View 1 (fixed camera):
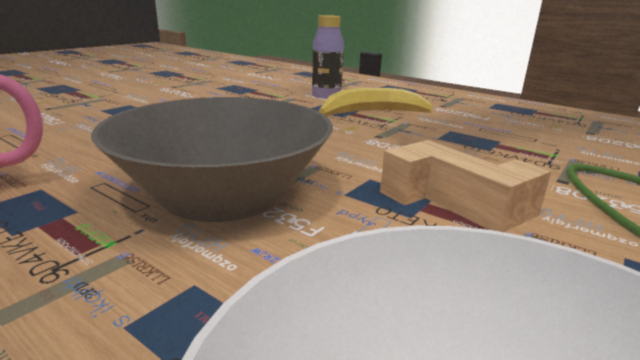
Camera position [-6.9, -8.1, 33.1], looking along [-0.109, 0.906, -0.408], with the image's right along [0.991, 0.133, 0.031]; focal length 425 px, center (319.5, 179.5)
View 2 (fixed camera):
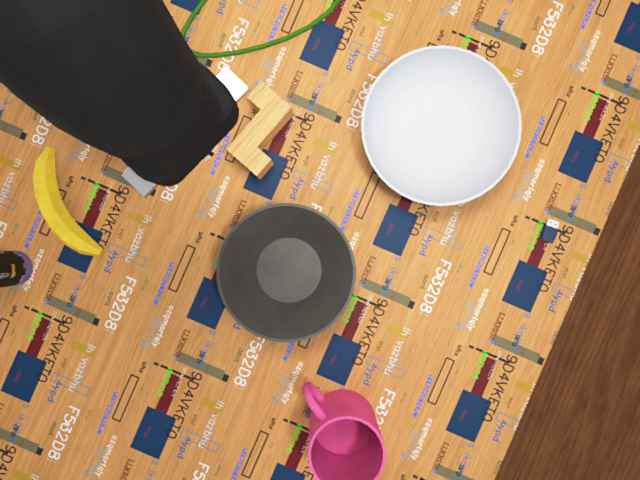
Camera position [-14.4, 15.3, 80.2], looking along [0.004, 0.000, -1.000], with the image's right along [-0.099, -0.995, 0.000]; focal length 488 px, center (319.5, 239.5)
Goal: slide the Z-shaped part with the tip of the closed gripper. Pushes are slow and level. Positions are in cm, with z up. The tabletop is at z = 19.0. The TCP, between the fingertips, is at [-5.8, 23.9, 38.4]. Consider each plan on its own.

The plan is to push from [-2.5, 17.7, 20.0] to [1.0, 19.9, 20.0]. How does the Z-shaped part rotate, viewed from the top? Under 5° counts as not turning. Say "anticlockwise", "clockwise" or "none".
anticlockwise

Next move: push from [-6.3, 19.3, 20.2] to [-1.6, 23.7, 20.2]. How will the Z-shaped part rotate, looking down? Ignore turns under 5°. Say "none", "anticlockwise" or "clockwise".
clockwise

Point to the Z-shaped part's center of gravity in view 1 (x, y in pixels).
[460, 182]

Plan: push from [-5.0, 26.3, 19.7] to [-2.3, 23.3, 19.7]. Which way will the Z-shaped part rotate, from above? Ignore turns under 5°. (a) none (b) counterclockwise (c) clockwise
a

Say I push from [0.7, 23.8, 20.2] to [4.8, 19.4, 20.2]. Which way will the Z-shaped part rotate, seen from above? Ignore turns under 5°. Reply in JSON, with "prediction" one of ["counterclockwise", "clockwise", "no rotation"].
{"prediction": "clockwise"}

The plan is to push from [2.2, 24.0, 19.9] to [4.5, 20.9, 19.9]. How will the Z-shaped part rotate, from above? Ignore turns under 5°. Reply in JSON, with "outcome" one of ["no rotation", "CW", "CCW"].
{"outcome": "CW"}

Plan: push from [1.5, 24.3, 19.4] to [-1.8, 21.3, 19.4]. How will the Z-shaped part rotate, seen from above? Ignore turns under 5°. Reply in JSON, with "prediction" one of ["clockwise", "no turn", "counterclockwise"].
{"prediction": "counterclockwise"}

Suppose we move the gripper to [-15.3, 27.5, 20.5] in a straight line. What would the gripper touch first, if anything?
The bowl

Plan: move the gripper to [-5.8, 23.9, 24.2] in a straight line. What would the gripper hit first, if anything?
Nothing

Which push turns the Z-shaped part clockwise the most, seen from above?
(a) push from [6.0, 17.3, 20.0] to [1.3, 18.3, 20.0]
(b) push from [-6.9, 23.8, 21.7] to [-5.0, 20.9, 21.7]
(a)

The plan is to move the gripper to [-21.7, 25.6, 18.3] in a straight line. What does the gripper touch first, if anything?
The bowl
